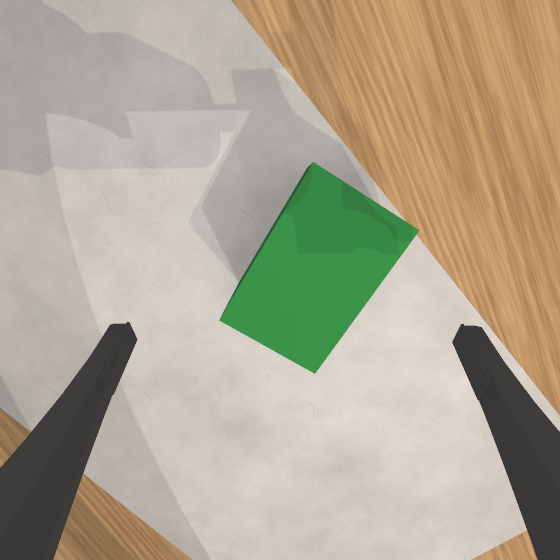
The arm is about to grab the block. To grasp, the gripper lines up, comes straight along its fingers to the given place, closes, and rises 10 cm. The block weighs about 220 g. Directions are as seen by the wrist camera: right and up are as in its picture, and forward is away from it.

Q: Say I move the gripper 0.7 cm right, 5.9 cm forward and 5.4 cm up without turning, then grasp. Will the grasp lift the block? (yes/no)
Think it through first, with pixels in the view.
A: Open fingertips: [196, 208] and [408, 207]
Their height above the table: 2.3 cm
Way in: clear.
The fingers overlap it by 4.2 cm from their tips.
Width at the pads: 6.5 cm
Once gripped, the pads press on it about 5° from head-on.
Weight: about 220 g
Center of mass: [310, 261]
The pads can hold that.
Answer: yes
